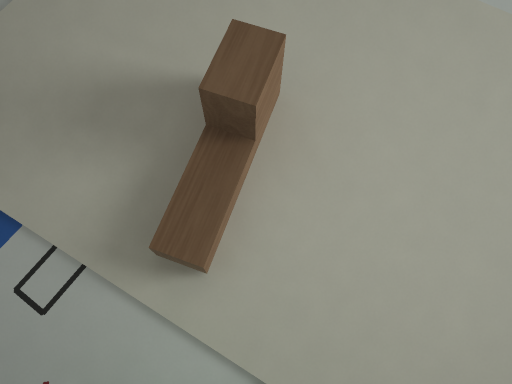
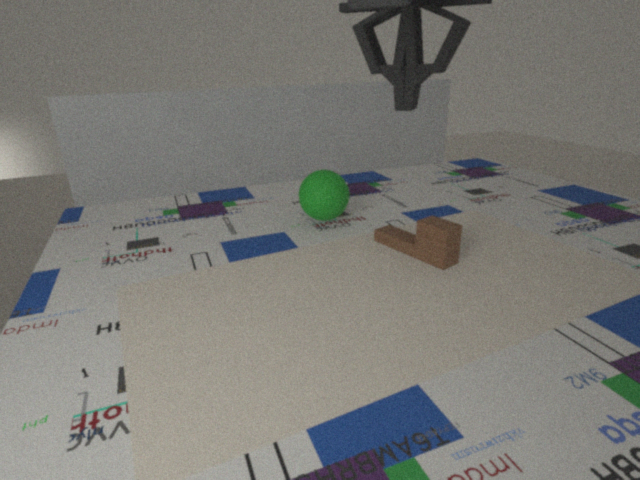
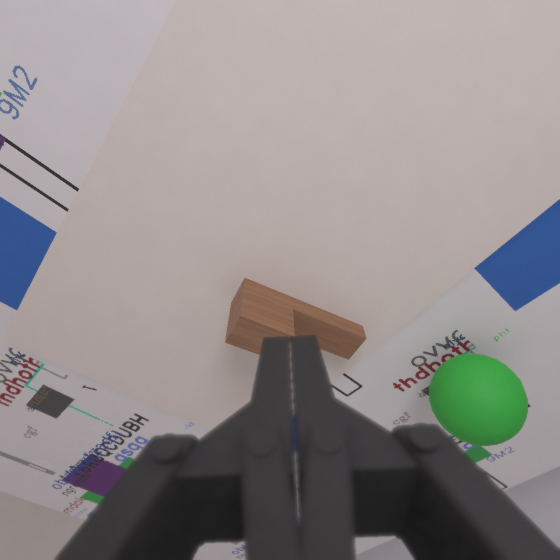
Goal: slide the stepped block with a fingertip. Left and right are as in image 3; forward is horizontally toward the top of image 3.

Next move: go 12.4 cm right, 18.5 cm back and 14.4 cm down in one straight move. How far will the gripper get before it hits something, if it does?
About 23.8 cm
